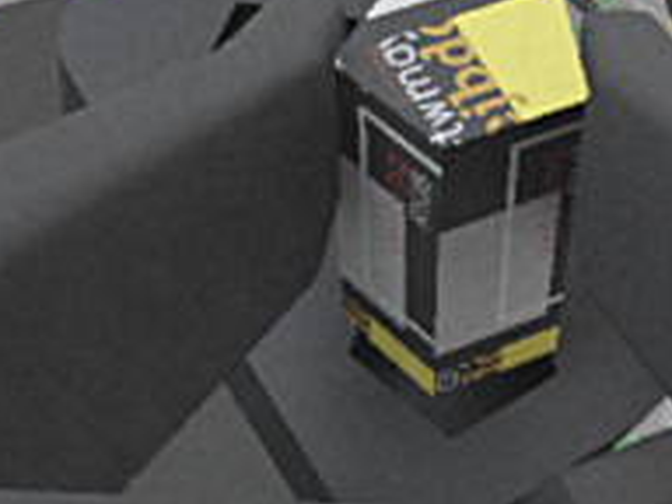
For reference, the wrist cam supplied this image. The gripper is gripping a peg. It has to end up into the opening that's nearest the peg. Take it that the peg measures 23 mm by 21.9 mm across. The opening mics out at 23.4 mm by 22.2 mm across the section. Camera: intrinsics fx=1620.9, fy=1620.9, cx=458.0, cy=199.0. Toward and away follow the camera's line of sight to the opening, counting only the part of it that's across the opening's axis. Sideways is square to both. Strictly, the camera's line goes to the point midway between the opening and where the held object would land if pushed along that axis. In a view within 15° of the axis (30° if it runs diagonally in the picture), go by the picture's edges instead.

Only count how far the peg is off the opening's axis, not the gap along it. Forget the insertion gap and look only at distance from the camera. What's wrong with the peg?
Too far from the camera.

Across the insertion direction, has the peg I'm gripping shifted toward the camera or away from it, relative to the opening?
It has shifted away from the camera.

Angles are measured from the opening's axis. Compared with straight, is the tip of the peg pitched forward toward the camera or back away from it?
The tip is pitched forward toward the camera.

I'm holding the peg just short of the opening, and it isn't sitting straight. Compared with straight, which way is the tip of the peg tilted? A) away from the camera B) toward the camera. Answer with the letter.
B

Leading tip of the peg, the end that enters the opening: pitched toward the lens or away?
Toward the lens

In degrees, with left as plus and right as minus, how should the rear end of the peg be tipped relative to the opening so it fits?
-16°

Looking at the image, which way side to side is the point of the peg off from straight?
Right

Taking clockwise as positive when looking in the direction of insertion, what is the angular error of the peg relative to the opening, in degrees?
10°

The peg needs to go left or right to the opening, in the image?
Right

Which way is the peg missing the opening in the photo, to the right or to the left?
It's missing it to the left.
